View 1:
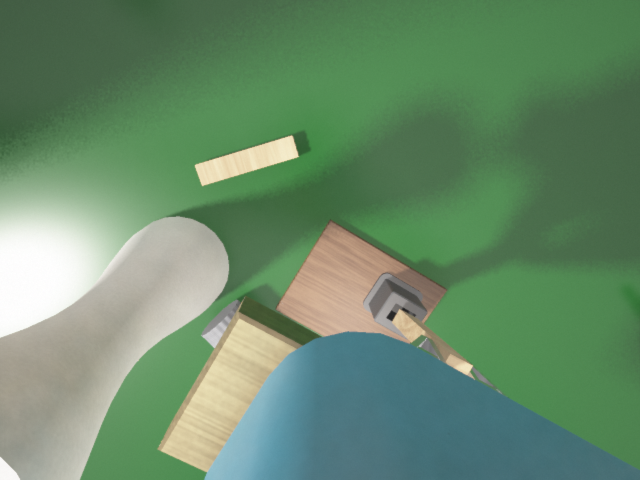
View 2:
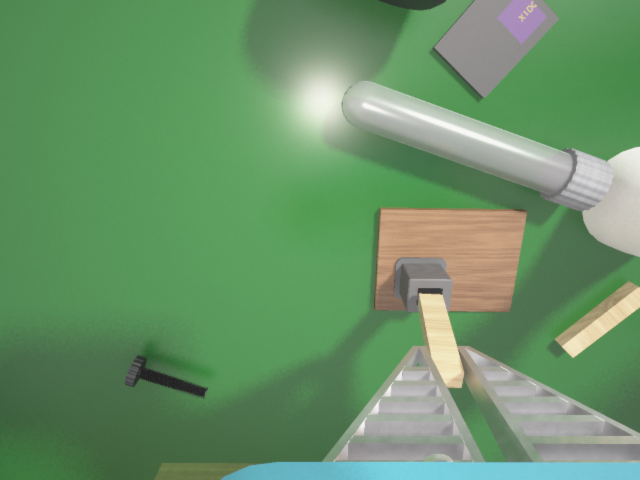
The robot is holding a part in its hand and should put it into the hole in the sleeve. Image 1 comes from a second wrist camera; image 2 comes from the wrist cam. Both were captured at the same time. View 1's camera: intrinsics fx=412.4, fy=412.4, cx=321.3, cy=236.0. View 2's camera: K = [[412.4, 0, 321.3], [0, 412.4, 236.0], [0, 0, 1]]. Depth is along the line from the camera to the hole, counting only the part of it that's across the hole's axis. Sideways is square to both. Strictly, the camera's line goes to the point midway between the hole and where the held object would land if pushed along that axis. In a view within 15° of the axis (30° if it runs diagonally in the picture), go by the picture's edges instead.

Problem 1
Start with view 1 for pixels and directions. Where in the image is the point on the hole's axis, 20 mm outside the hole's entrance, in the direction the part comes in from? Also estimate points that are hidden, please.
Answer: (415, 343)
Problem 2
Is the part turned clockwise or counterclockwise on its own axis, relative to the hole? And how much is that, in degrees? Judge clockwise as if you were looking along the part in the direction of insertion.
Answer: 1° counterclockwise
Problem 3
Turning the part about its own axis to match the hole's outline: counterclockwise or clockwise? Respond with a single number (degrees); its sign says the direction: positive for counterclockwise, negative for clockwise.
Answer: -1
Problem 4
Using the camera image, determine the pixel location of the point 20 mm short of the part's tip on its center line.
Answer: (430, 344)
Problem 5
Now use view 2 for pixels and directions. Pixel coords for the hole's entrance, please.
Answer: (429, 296)
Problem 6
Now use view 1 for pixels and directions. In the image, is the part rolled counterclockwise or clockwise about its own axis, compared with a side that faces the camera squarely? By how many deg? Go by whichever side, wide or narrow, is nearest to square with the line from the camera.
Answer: 14° counterclockwise
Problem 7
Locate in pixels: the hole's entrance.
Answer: (401, 316)
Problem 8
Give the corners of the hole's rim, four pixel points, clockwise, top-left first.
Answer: (395, 303), (416, 314), (406, 329), (385, 318)
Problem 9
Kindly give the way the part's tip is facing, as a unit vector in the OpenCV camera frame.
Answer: [-0.18, -0.15, 0.97]
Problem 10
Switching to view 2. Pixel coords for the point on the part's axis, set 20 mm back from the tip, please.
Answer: (438, 339)
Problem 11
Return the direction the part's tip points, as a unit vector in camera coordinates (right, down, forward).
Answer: [0.10, -0.43, 0.89]
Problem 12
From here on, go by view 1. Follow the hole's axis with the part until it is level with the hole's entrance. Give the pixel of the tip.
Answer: (402, 316)
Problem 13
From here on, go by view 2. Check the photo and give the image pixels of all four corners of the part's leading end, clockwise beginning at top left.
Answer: (419, 293), (442, 294), (440, 308), (417, 306)
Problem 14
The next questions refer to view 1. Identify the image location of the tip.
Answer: (404, 320)
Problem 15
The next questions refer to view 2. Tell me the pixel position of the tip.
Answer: (429, 300)
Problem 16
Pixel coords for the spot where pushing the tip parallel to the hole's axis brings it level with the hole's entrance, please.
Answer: (427, 296)
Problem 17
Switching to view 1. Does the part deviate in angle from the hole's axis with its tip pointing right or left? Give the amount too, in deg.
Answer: 10° left
